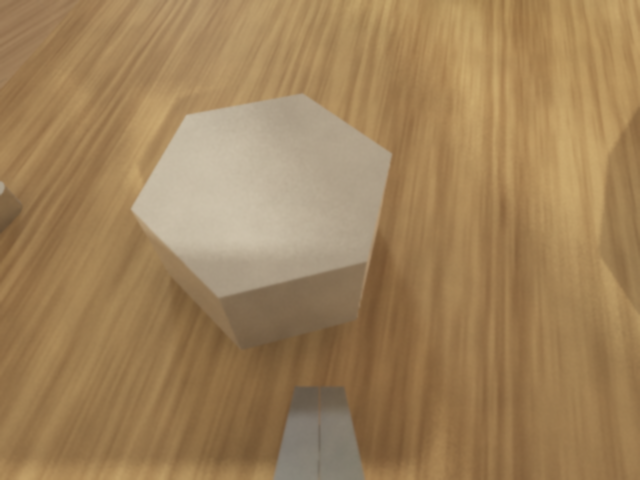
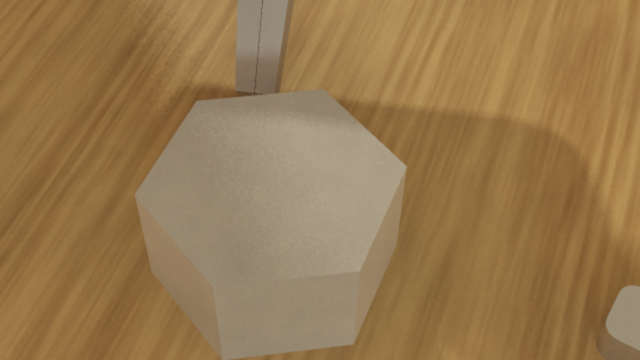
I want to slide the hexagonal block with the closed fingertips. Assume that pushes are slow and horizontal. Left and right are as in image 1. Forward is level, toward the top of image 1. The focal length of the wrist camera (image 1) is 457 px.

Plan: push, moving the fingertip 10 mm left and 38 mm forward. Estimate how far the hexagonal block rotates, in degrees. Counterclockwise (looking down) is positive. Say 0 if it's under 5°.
0

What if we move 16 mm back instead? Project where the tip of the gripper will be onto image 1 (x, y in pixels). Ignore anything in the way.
[319, 470]

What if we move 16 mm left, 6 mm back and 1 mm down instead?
[262, 428]

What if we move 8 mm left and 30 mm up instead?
[282, 377]
